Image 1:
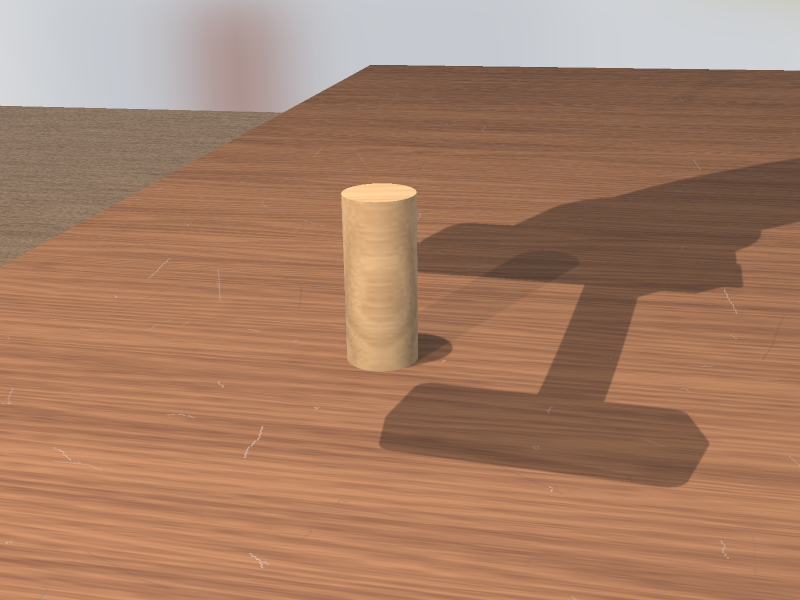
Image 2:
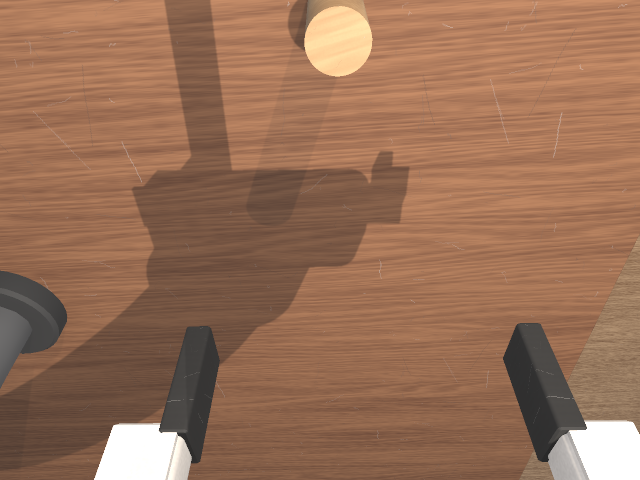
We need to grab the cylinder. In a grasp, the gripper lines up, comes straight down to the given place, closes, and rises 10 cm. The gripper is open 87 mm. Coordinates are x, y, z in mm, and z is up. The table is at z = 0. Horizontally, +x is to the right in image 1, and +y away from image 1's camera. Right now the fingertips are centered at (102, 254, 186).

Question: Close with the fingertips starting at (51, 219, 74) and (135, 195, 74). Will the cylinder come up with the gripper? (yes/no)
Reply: no
